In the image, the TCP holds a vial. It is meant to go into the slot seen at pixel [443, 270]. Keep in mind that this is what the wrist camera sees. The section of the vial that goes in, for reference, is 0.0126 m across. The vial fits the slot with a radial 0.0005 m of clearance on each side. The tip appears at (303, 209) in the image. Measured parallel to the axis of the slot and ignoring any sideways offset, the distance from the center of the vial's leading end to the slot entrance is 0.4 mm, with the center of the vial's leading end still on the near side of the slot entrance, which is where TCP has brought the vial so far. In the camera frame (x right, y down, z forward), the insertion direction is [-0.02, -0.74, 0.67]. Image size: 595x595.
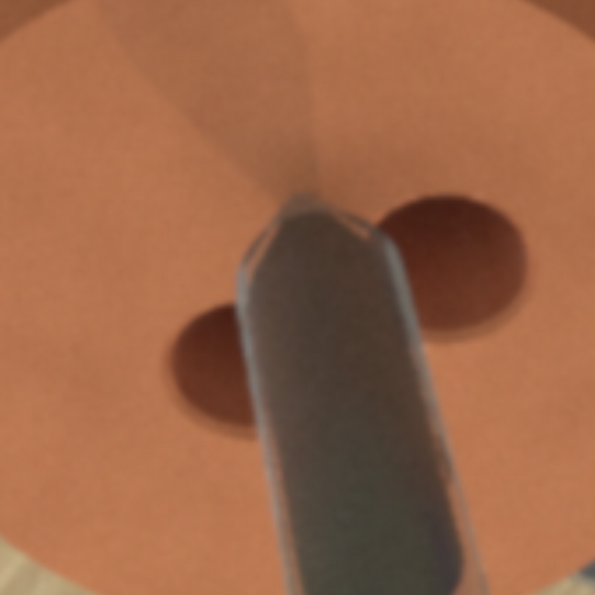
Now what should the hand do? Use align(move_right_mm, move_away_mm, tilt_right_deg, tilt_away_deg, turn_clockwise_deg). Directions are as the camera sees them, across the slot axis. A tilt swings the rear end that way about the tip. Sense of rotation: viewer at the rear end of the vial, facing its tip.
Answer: align(11.0, 6.2, -7, 7, 0)
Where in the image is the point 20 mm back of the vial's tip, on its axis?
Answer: (333, 349)
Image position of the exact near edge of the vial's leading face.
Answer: (302, 191)
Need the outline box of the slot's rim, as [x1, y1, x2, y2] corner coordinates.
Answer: [359, 200, 528, 336]
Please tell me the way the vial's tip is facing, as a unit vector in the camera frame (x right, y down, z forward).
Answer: [-0.15, -0.65, 0.74]
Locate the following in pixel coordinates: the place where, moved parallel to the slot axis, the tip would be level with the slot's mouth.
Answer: (303, 206)
